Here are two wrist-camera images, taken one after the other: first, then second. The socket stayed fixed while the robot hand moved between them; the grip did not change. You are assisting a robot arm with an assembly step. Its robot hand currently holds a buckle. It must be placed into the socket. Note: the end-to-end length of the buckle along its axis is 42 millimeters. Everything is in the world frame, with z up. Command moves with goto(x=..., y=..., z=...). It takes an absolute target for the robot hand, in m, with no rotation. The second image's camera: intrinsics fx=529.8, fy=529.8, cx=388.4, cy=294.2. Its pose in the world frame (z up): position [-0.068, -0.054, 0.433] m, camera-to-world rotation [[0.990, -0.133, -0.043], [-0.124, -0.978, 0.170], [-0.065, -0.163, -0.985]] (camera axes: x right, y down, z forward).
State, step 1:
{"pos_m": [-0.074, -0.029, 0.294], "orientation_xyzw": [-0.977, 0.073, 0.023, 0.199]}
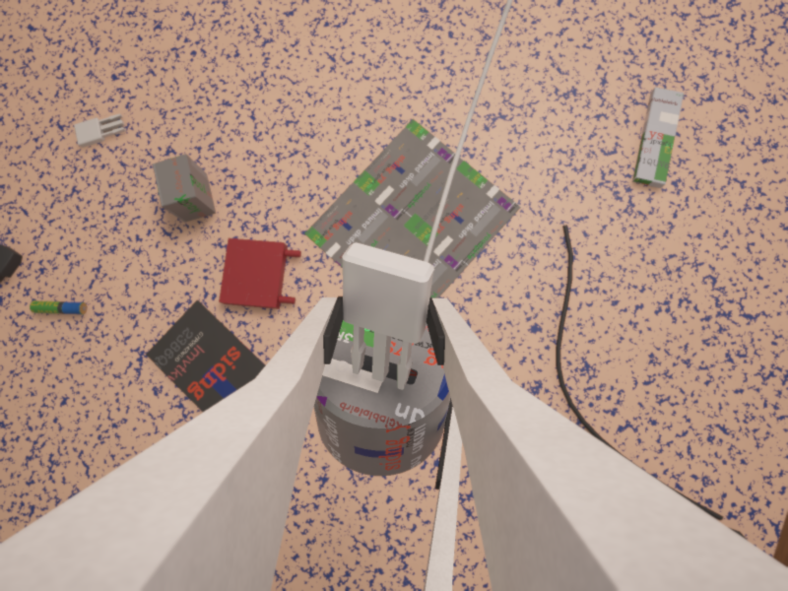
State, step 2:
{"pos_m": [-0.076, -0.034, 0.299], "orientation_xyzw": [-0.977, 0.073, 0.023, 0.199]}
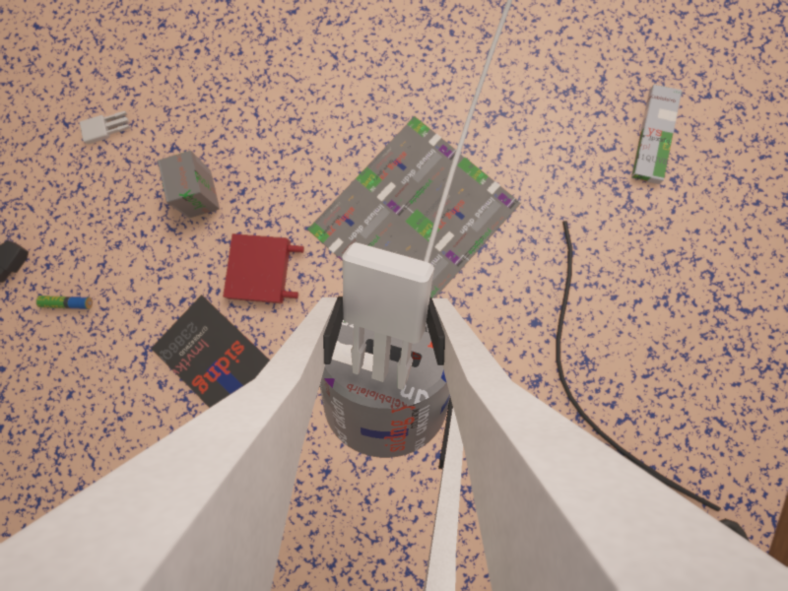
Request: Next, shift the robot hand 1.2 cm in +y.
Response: goto(x=-0.076, y=-0.022, z=0.299)
